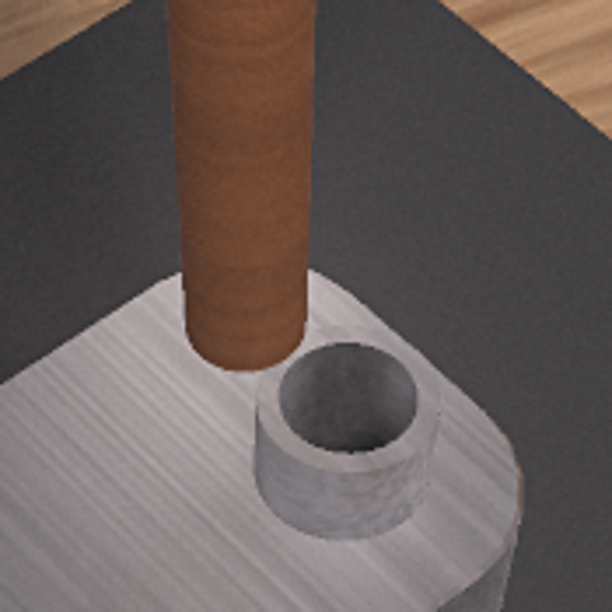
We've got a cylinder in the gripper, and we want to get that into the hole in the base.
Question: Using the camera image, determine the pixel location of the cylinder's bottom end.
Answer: [245, 322]
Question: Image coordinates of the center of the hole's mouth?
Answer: [348, 397]
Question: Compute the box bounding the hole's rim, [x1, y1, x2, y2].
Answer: [278, 342, 418, 453]
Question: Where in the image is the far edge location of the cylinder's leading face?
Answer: [248, 274]
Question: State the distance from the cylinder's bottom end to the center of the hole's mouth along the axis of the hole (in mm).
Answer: 6
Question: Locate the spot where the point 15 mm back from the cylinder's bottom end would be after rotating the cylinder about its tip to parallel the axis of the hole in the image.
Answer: [247, 116]
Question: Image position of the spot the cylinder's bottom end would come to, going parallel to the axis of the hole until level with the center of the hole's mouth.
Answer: [245, 386]
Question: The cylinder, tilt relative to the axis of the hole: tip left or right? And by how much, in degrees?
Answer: 1.1 degrees right
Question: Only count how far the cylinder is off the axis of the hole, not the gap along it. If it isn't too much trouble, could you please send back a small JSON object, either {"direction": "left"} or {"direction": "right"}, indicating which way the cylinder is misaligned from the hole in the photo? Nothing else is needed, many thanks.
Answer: {"direction": "left"}
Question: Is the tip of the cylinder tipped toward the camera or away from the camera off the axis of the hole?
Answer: Away
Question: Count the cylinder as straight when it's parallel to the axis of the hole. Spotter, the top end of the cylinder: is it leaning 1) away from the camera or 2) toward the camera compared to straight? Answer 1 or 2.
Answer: 2
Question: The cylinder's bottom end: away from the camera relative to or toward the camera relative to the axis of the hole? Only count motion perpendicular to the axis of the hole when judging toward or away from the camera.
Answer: Away
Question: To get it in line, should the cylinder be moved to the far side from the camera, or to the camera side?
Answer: To the camera side, 1 mm.
